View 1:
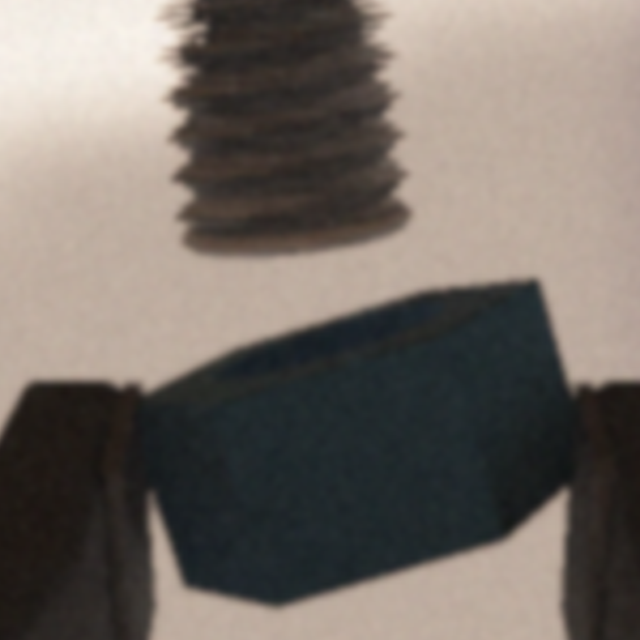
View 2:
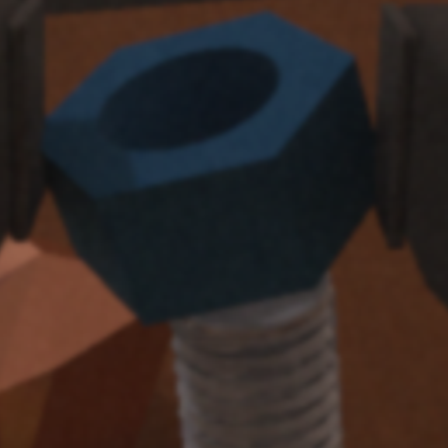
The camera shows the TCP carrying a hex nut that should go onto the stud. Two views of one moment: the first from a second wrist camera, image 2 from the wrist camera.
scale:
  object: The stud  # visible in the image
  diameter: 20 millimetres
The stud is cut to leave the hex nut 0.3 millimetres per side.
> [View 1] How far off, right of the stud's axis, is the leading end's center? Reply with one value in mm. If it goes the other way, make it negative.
+1.7
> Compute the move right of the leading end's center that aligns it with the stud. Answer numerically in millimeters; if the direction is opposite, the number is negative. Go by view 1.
-1.7
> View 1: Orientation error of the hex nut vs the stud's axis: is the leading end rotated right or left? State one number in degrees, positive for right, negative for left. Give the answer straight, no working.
-11
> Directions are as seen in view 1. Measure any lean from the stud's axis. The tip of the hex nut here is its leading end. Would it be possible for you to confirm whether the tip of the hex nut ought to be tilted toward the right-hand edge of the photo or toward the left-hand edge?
It ought to be tilted toward the right-hand edge.
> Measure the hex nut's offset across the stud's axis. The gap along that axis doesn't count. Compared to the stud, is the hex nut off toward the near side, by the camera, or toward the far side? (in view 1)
Toward the near side, 1.2 mm.
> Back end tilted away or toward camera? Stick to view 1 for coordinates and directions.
toward
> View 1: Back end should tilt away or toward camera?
away
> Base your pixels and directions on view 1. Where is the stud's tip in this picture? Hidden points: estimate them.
(296, 235)
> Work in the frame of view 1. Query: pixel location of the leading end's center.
(328, 340)
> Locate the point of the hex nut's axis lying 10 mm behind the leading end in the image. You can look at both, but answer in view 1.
(363, 452)
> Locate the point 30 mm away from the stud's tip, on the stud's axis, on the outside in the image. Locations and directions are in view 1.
(334, 571)
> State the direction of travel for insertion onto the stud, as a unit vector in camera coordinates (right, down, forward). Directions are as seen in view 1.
[-0.10, -0.94, -0.31]
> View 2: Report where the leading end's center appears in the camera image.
(230, 221)
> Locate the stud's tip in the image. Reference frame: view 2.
(250, 282)
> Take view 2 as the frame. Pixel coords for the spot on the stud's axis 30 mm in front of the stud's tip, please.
(231, 45)
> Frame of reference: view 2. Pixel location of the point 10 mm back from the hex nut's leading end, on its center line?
(205, 150)
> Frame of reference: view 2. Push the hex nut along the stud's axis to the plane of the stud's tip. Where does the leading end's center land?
(235, 288)
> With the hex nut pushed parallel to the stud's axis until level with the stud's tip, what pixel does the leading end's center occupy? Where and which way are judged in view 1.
(317, 236)
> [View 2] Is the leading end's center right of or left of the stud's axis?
left
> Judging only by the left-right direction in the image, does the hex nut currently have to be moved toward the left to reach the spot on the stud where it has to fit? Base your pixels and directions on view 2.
No
